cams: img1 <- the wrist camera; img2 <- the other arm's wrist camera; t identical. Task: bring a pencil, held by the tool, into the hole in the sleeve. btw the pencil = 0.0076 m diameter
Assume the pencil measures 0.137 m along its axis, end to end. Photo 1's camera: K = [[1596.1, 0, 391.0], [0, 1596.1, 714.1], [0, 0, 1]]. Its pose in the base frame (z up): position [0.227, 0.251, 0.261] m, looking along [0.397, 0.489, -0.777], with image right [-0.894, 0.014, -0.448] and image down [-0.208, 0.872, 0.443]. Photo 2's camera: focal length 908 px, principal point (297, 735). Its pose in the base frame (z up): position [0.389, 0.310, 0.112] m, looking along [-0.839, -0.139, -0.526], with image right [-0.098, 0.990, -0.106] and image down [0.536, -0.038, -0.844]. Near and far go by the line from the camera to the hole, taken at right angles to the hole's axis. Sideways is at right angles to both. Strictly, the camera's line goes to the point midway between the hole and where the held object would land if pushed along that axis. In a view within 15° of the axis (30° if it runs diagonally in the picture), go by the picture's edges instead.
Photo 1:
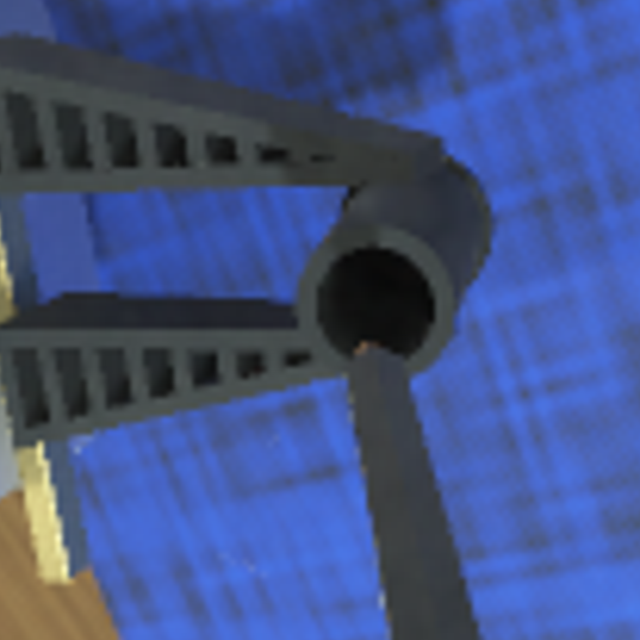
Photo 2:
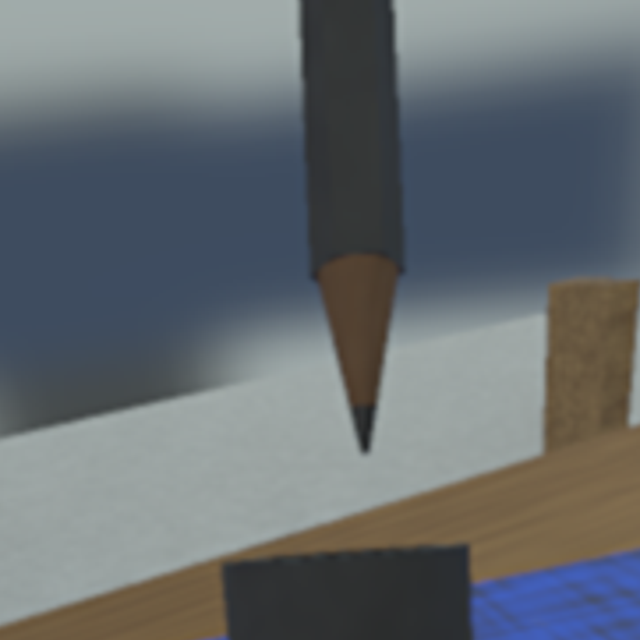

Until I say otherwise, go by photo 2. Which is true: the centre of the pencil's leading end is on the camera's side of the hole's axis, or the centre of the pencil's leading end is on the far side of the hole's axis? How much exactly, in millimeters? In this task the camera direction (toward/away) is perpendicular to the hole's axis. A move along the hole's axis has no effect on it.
0 mm
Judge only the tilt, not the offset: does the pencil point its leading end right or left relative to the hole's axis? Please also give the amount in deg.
1.0° left
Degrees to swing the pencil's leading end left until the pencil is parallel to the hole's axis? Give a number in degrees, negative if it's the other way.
-1.0
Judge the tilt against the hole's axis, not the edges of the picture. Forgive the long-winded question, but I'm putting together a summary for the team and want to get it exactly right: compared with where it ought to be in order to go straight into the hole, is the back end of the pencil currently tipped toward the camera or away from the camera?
Away
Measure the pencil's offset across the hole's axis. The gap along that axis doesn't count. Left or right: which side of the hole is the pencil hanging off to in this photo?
right
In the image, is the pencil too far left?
No
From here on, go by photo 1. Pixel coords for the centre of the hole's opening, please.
(375, 307)
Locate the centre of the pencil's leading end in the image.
(367, 341)
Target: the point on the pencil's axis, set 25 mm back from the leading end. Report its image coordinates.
(381, 406)
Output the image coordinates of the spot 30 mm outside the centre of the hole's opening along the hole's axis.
(338, 379)
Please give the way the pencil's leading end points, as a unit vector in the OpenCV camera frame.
[-0.08, -0.48, 0.87]
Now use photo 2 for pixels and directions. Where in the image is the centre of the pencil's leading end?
(365, 453)
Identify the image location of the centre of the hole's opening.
(343, 553)
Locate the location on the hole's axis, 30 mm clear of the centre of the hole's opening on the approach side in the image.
(318, 143)
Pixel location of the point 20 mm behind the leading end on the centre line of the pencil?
(354, 199)
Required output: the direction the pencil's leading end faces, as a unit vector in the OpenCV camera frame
[0.04, 1.00, 0.02]
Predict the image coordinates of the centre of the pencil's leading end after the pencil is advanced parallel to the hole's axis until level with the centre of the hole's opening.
(370, 551)
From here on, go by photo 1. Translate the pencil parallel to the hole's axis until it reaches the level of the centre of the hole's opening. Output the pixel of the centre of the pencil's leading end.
(375, 324)
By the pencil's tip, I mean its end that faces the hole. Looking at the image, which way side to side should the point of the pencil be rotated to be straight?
Right
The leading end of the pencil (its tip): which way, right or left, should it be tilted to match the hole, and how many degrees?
Right, 10.3°
